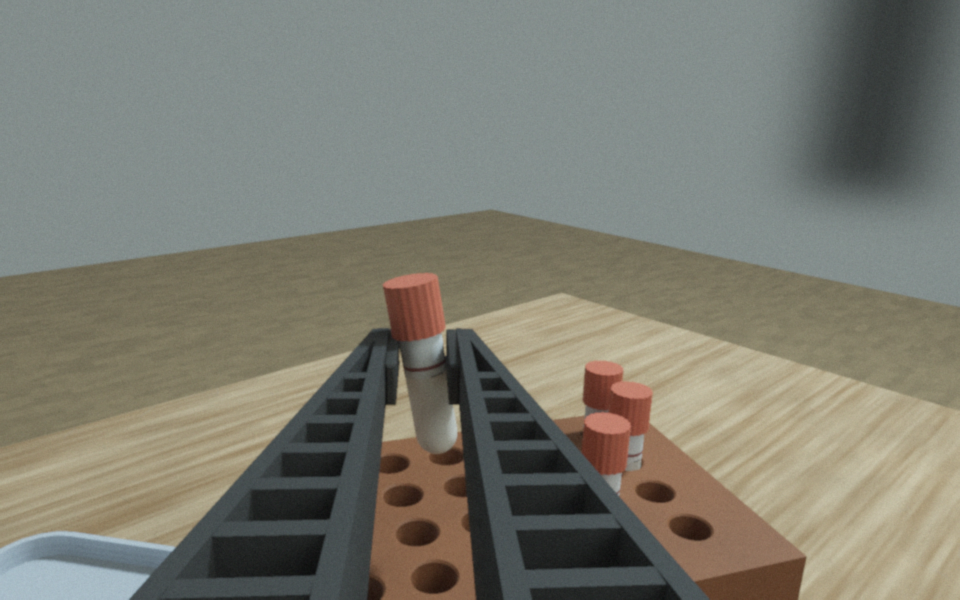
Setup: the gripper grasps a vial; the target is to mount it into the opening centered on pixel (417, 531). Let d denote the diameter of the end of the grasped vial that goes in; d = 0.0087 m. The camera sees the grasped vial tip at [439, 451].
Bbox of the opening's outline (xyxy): [395, 519, 438, 545]
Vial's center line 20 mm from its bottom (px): [424, 362]
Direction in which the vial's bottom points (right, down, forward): [0.14, 0.95, 0.26]
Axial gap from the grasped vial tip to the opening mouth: 22.6 mm
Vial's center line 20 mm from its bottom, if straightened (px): [441, 362]
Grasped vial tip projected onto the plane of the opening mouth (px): [438, 542]
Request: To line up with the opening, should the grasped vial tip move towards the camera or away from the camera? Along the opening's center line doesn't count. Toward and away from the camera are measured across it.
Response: Away
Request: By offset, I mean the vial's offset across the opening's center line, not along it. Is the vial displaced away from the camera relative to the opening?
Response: No
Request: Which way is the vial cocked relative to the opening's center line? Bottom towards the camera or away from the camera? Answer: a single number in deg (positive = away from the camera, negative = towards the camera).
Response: -3
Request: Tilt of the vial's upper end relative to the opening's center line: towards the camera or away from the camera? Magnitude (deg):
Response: 3 degrees away
